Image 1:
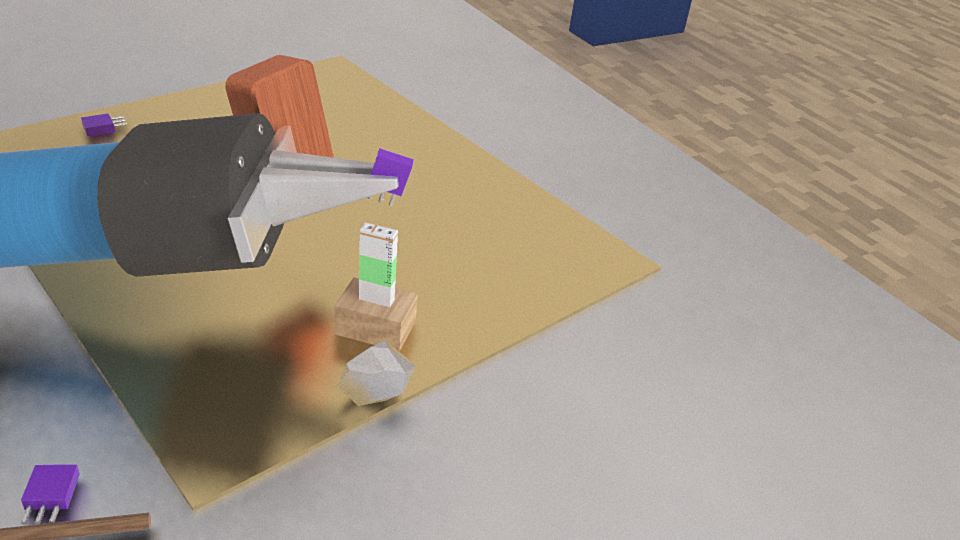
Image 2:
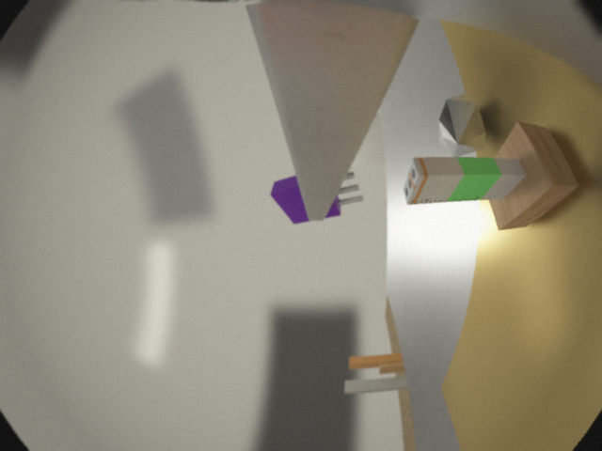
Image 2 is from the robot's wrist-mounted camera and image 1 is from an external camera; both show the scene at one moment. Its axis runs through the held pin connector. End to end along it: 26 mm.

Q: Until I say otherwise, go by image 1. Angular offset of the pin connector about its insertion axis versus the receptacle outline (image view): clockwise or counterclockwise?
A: counterclockwise
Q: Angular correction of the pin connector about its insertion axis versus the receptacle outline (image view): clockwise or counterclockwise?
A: clockwise
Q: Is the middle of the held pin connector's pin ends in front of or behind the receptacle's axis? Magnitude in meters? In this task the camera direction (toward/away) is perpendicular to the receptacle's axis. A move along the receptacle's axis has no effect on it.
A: 0.0002 m in front
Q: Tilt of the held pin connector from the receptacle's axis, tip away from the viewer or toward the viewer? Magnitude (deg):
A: 6° away
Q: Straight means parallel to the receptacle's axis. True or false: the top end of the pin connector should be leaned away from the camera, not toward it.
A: True
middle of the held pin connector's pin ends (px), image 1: (380, 201)
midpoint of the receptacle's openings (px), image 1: (378, 229)
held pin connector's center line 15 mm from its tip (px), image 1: (389, 176)
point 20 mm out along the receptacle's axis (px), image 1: (380, 193)
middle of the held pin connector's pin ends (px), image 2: (359, 186)
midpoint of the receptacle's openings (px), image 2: (409, 183)
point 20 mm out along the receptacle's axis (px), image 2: (346, 187)
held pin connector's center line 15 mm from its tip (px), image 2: (313, 196)
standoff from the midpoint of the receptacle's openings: 0.0160 m
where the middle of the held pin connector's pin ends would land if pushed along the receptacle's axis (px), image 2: (409, 183)
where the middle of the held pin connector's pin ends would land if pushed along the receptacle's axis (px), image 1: (379, 229)
